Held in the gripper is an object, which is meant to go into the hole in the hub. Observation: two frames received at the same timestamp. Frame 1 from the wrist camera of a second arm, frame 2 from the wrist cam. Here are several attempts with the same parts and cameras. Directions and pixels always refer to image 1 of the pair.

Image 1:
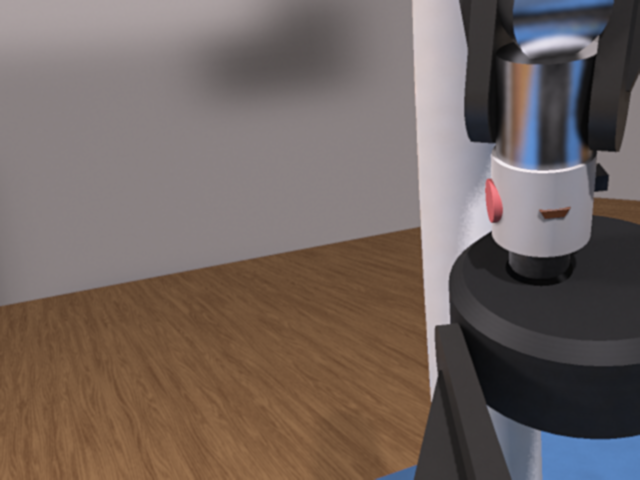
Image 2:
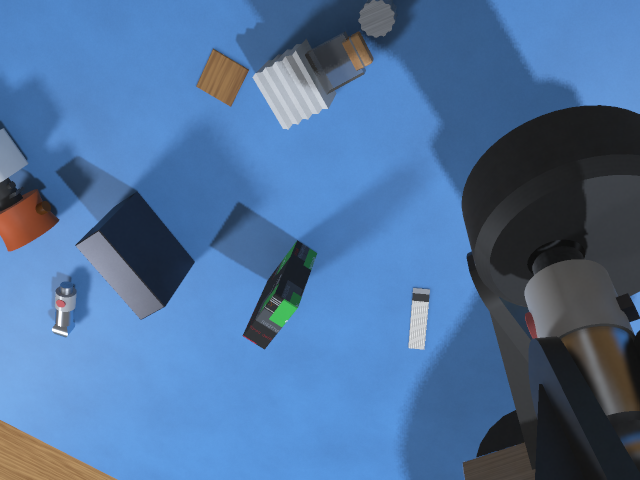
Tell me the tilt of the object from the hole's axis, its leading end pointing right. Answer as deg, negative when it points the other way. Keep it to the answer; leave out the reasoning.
0
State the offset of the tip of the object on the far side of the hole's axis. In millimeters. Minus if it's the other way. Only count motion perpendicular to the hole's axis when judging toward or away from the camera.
0.0
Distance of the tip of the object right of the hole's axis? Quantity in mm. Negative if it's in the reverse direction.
0.0
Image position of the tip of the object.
(538, 263)
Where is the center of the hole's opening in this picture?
(538, 267)
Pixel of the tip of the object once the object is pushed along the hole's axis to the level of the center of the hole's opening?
(538, 267)
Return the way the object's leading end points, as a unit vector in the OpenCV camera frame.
[0.13, 0.86, 0.50]

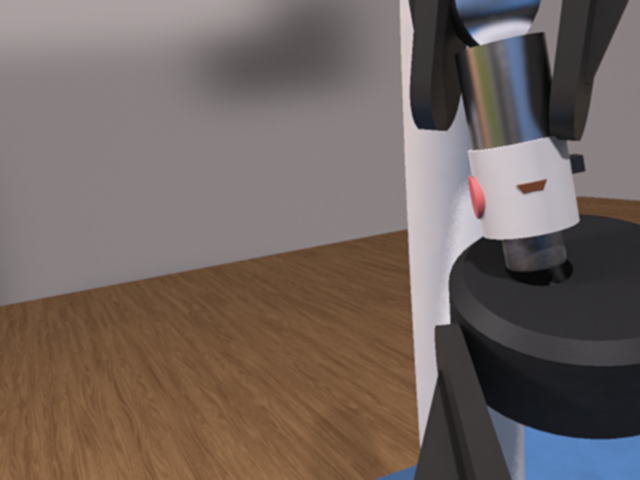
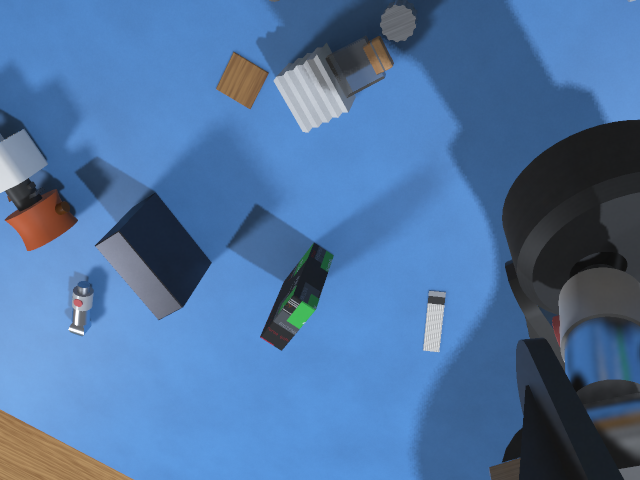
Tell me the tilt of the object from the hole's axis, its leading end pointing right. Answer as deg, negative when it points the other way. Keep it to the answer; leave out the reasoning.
11
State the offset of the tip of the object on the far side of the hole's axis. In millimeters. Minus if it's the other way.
-1.5
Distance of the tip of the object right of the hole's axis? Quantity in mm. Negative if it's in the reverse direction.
-0.4
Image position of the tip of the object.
(536, 263)
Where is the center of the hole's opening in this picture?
(538, 267)
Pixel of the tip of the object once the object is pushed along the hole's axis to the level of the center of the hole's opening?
(536, 273)
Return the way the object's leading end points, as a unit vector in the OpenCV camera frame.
[0.21, 0.97, 0.15]

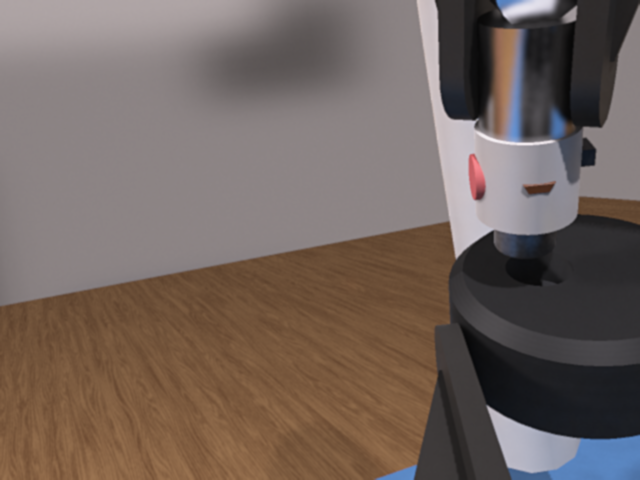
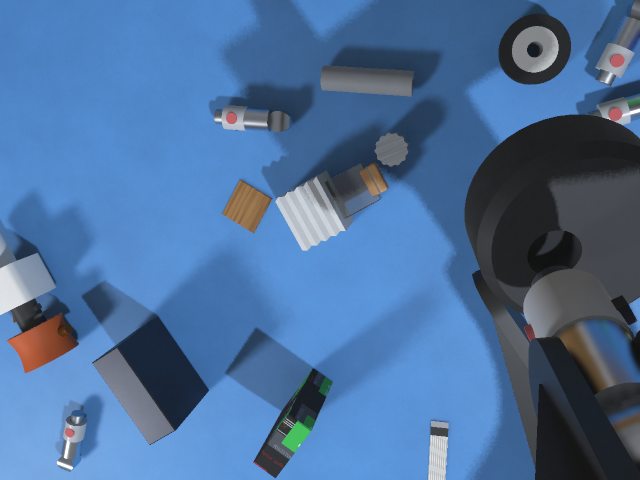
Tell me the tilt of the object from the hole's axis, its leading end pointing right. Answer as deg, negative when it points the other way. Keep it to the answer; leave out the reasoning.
0
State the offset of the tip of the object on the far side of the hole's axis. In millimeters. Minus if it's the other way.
-2.6
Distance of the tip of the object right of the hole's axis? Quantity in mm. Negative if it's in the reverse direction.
-2.2
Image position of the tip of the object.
(524, 243)
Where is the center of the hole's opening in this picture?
(538, 267)
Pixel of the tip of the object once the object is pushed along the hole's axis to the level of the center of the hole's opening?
(523, 276)
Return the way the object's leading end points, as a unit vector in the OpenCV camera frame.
[0.13, 0.86, 0.50]

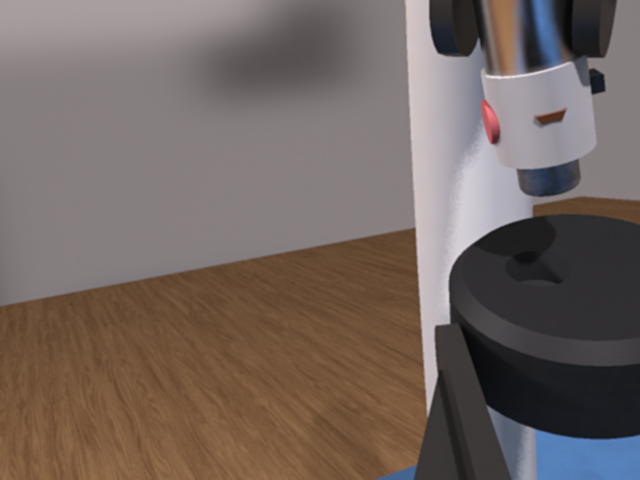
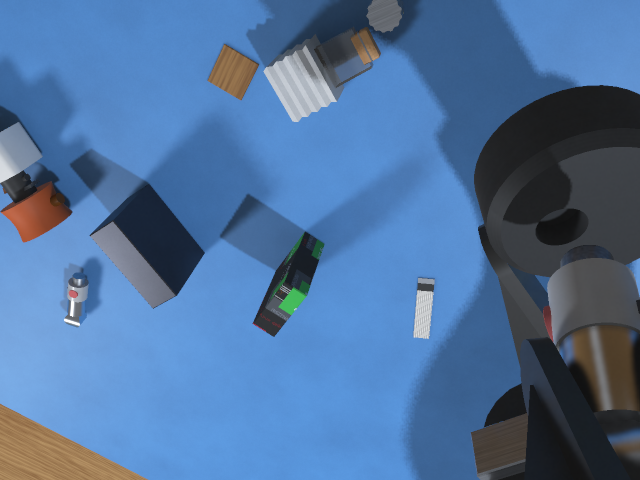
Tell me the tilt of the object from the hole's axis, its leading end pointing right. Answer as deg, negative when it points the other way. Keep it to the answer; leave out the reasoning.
9
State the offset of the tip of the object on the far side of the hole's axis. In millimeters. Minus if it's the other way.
3.8
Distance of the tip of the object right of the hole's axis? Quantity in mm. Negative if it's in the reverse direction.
1.1
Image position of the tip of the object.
(549, 184)
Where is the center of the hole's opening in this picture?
(538, 267)
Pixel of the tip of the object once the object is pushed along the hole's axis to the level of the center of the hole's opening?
(546, 255)
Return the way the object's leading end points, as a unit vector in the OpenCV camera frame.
[0.27, 0.87, 0.41]

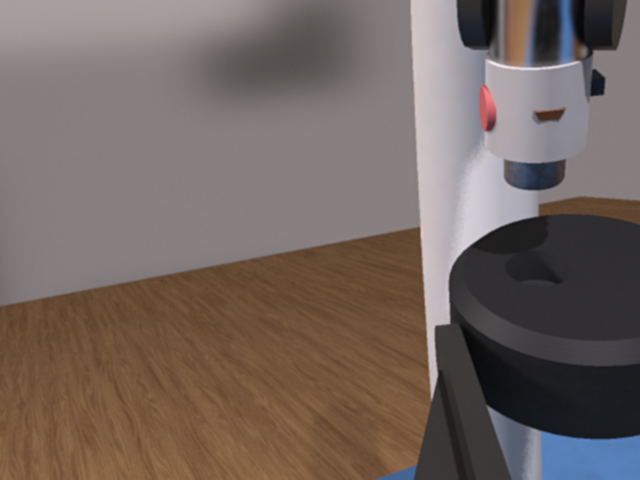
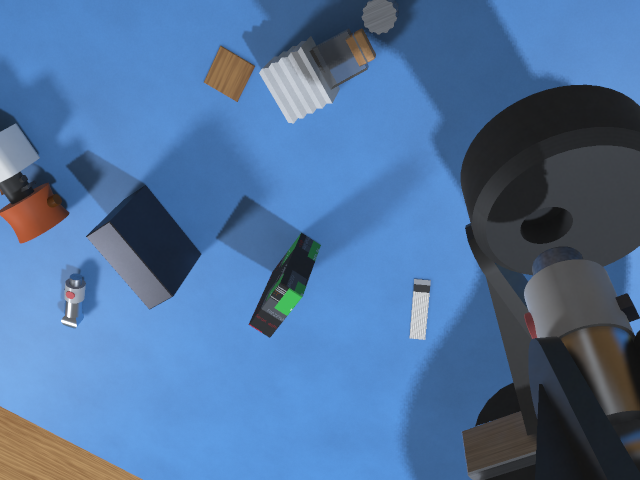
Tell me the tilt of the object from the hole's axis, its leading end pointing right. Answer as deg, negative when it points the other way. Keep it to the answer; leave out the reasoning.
0
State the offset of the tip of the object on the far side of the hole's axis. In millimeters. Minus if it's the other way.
4.5
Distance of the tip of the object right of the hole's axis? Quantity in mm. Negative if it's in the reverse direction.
-1.2
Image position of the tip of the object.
(533, 178)
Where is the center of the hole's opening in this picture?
(538, 267)
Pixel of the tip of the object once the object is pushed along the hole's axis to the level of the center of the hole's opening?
(531, 252)
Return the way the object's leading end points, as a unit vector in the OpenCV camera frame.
[0.13, 0.86, 0.50]
